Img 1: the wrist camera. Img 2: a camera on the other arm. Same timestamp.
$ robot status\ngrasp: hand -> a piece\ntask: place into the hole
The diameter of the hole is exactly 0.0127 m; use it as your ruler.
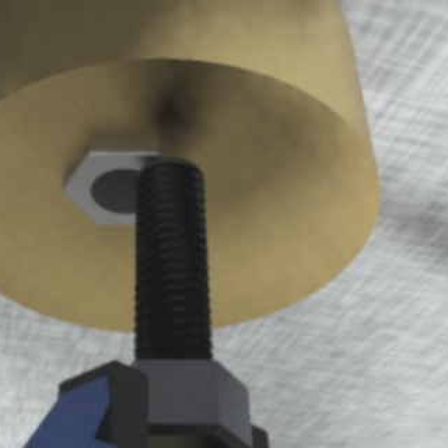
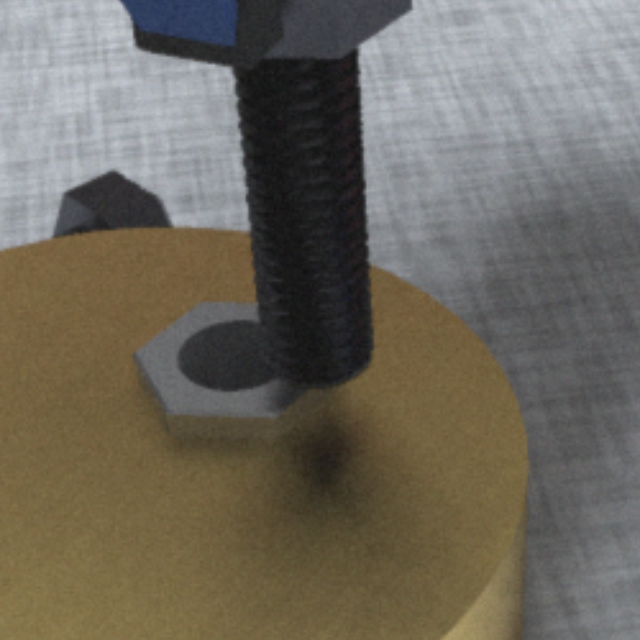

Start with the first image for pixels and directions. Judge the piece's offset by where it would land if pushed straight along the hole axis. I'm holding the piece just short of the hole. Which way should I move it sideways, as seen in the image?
Left.
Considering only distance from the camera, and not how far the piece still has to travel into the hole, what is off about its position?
It is too close to the camera
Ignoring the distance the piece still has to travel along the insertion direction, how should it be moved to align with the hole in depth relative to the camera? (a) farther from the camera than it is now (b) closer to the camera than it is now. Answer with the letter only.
a
